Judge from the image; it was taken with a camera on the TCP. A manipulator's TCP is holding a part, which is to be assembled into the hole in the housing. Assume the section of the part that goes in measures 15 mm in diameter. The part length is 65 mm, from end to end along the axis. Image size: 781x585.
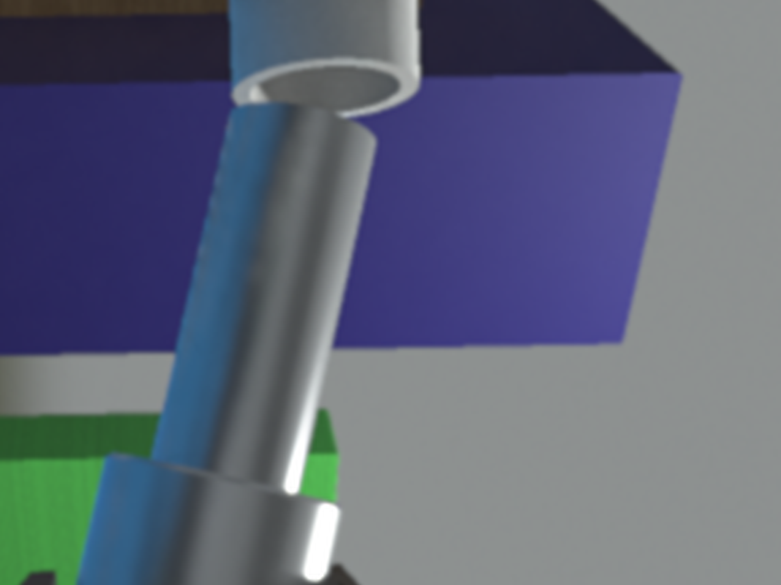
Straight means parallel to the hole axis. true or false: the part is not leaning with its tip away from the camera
false
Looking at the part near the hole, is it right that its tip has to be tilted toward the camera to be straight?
Yes
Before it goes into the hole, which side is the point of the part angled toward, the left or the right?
It's angled toward the right.
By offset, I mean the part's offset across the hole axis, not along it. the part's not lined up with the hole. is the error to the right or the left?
to the left
